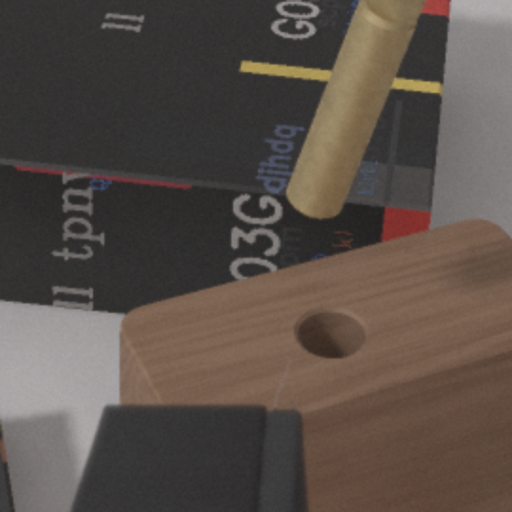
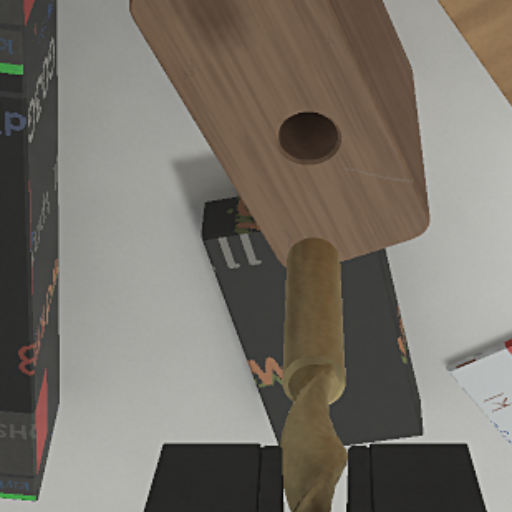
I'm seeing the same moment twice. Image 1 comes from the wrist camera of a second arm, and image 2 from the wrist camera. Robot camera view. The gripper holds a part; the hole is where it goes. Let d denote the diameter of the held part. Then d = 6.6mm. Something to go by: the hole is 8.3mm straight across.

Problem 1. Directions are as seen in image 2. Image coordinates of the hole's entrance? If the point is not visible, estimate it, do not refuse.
(308, 138)

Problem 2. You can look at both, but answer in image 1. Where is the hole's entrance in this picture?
(331, 332)

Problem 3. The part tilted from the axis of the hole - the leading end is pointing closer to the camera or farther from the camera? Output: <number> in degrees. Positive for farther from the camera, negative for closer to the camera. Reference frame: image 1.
-1.1

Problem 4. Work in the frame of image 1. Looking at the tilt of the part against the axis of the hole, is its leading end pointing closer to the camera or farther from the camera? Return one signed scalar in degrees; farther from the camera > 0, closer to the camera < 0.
-1.1

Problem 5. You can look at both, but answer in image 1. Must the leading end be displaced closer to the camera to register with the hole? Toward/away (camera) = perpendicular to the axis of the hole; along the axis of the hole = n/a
no

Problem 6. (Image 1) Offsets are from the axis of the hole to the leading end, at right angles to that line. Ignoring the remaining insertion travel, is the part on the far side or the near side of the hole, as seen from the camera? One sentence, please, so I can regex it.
It is on the near side.

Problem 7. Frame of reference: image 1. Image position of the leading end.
(312, 203)

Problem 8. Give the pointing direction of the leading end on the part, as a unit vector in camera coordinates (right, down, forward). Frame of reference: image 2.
[0.00, -0.46, 0.89]

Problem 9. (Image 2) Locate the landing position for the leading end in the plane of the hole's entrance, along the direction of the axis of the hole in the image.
(313, 159)

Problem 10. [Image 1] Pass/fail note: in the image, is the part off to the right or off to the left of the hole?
Off to the left

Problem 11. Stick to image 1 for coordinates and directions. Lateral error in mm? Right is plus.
-3.5 mm

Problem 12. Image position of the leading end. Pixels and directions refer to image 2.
(313, 258)

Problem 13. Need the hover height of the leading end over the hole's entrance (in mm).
20.6

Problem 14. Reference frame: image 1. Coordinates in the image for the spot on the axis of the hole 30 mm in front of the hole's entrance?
(349, 134)

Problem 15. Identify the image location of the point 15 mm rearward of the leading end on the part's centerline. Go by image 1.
(352, 101)

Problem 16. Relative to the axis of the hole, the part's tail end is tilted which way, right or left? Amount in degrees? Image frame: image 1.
13.8° right

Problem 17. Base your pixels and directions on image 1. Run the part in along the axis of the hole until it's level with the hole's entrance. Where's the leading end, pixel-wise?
(302, 335)

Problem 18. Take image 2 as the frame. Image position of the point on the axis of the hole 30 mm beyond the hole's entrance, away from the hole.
(307, 289)

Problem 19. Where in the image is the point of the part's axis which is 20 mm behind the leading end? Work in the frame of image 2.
(313, 345)

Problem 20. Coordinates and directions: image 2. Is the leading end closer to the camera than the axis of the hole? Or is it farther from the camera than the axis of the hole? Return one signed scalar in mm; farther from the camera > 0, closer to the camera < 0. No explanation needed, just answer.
+3.6

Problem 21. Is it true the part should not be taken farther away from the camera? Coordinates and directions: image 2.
Yes
